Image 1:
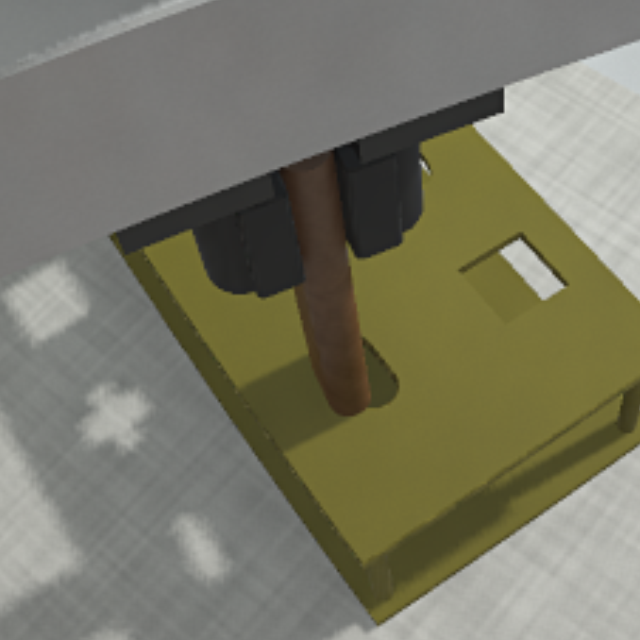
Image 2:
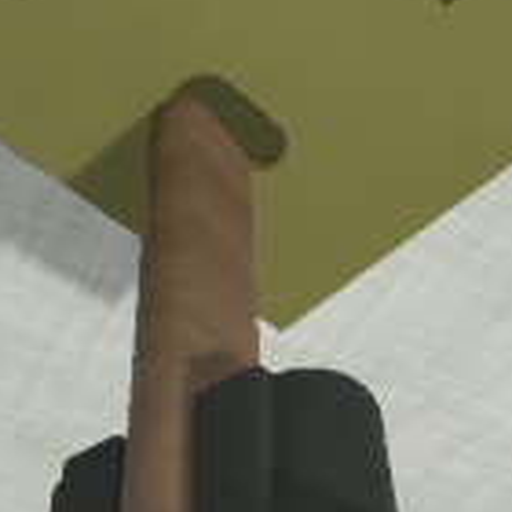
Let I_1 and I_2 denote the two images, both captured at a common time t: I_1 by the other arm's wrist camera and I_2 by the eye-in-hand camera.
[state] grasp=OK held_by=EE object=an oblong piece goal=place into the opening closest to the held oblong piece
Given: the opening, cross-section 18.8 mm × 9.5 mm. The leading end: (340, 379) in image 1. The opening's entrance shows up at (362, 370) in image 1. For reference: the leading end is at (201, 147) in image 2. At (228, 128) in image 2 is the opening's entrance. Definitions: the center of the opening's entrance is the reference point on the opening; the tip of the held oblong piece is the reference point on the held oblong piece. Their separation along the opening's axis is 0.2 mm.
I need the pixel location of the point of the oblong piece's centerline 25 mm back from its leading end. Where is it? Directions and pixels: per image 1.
(328, 317)

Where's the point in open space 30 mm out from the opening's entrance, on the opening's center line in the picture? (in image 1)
(349, 294)

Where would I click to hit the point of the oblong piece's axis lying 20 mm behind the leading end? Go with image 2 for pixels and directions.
(200, 236)

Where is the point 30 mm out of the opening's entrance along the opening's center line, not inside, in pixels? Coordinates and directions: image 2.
(232, 268)

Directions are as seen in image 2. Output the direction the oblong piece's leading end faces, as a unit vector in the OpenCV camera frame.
[0.00, -0.77, 0.63]

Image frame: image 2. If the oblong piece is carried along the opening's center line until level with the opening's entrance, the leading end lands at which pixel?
(201, 146)

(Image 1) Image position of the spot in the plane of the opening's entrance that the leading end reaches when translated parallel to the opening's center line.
(340, 379)

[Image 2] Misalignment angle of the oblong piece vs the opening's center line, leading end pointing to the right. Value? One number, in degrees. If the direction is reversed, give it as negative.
0

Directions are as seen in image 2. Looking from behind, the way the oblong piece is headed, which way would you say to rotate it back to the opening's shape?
Counterclockwise.

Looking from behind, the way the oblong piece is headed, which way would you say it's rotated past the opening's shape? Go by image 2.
Clockwise.

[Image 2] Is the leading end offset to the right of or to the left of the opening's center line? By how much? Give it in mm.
left, 4.0 mm

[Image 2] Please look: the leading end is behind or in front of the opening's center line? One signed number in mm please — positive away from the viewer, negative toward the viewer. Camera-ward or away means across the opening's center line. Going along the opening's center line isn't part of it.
3.0

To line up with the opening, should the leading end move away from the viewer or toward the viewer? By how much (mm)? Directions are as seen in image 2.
toward, 3.0 mm

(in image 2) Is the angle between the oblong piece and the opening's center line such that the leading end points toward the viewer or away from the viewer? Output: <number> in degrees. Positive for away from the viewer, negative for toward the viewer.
0

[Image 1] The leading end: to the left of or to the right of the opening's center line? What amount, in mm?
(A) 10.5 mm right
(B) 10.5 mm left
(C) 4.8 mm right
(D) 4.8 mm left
D

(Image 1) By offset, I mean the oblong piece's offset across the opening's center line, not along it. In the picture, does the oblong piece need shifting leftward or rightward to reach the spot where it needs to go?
It needs shifting rightward.
